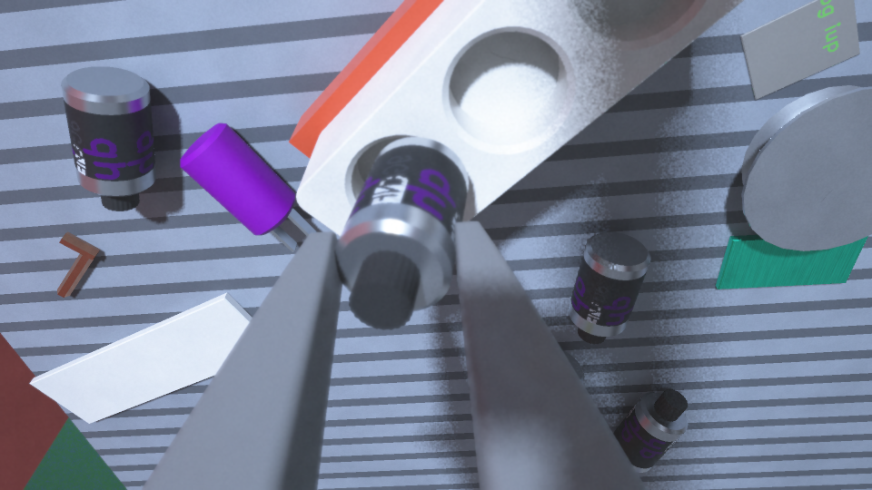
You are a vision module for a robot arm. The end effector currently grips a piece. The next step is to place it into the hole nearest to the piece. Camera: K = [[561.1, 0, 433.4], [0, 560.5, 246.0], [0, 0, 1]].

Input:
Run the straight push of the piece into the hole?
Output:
No. Tilt the piece's back end 7° right, pivoting on its leading end. Shift the piece 5.3 mm left and 9.6 mm away from the camera. Then slide it straight in.
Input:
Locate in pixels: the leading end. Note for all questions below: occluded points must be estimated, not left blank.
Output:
[420, 178]
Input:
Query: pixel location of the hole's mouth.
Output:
[403, 188]
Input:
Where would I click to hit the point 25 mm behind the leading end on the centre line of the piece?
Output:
[406, 223]
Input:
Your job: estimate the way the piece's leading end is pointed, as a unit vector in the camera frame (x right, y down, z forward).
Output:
[0.14, -0.61, 0.78]
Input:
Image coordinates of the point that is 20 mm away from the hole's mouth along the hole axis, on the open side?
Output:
[400, 222]
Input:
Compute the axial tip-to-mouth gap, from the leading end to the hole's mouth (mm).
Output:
8.0
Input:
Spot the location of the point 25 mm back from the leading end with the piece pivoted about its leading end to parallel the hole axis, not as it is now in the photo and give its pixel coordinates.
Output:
[417, 223]
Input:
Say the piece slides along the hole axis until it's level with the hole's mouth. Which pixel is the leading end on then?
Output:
[421, 165]
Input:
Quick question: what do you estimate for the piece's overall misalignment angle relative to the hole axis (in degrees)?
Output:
7
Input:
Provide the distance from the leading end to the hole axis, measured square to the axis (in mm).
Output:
11.0
